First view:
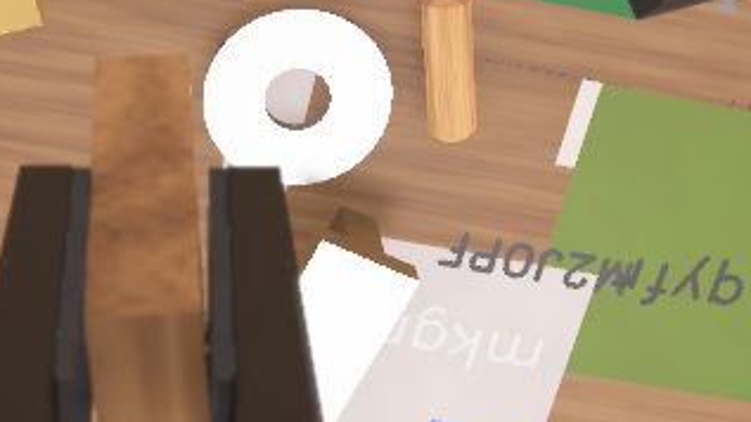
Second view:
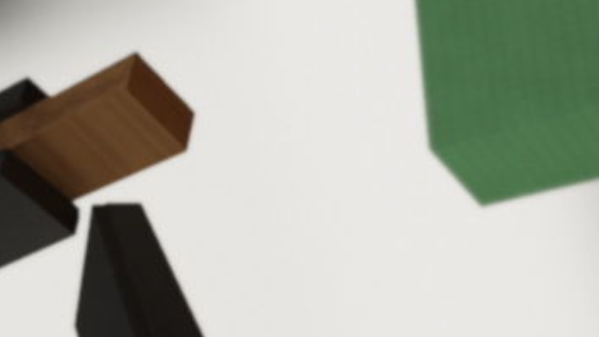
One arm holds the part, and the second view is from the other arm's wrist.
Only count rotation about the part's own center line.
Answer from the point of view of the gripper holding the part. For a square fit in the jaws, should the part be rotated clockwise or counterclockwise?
clockwise
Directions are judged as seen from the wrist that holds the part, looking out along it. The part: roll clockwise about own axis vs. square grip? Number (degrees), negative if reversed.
-4
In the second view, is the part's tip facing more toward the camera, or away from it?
toward
